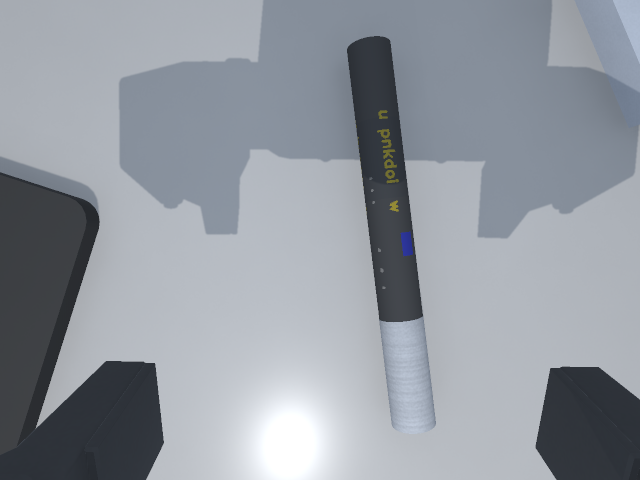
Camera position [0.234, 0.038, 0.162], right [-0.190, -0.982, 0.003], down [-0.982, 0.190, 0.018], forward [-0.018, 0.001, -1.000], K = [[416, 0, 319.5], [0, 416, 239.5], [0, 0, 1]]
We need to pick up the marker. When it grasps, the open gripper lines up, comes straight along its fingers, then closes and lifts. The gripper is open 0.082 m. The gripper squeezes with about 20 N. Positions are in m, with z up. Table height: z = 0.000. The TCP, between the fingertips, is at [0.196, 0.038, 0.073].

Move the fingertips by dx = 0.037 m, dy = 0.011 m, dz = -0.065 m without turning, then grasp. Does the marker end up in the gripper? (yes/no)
no

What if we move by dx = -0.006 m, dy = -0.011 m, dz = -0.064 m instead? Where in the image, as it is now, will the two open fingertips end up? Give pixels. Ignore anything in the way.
[259, 340] and [480, 343]

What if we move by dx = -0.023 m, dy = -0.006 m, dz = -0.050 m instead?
[247, 405] and [490, 408]

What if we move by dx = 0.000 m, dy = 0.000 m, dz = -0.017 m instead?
[185, 376] and [506, 380]

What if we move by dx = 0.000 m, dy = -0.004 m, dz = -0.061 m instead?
[234, 332] and [461, 335]
